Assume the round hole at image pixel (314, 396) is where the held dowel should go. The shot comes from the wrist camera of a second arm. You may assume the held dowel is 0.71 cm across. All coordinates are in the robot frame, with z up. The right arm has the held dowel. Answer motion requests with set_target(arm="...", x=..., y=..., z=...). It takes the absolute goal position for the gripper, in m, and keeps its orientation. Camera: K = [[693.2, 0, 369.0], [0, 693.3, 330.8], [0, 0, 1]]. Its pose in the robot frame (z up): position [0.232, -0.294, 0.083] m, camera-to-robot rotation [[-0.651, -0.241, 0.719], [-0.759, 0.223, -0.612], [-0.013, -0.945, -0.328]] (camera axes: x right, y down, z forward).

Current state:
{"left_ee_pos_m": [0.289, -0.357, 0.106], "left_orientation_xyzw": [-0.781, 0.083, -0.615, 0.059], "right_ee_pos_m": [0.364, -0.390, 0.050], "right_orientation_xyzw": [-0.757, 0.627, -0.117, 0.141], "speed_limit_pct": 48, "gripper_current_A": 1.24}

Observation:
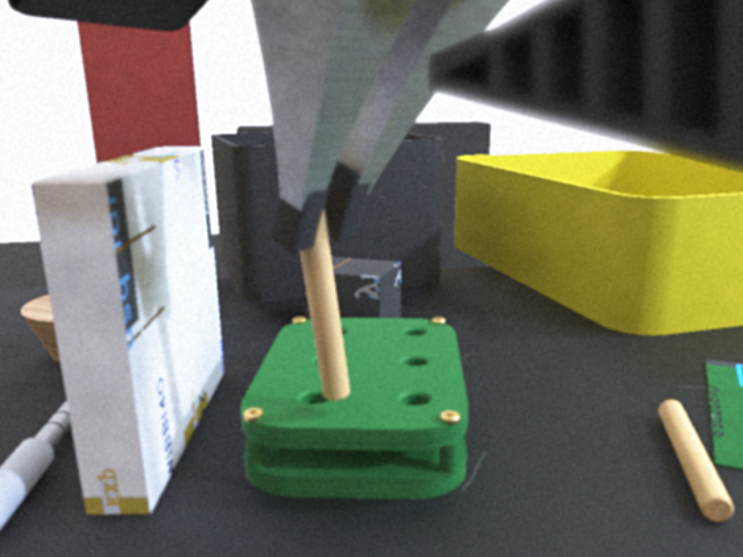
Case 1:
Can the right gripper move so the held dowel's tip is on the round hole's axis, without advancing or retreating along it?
set_target(arm="right", x=0.375, y=-0.391, z=0.050)
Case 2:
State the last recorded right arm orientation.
[-0.757, 0.627, -0.117, 0.141]
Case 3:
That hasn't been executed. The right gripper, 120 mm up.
set_target(arm="right", x=0.364, y=-0.390, z=0.170)
